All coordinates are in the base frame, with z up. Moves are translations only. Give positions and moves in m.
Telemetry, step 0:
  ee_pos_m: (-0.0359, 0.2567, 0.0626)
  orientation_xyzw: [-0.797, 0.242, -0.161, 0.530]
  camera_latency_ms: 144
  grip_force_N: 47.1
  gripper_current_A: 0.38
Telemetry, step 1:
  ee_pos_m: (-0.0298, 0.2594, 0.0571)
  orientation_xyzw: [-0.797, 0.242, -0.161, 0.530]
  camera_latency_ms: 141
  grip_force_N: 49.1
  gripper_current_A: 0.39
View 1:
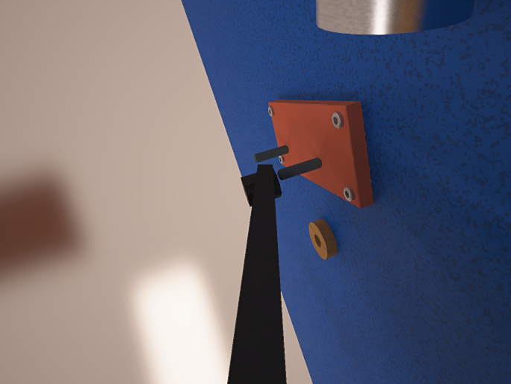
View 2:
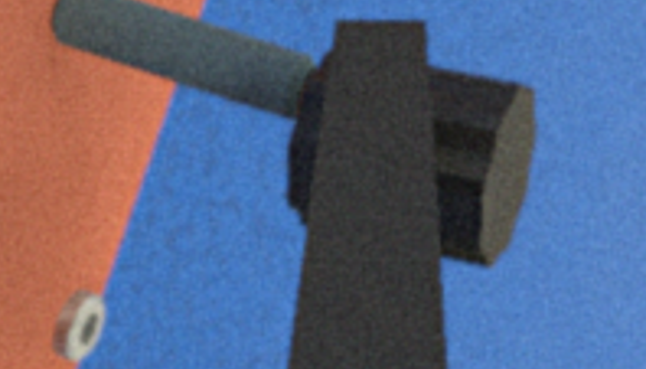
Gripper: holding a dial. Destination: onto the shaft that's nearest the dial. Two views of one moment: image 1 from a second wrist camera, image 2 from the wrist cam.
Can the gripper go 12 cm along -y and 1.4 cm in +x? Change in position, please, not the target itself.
(0.0140, -0.1200, 0.0000)
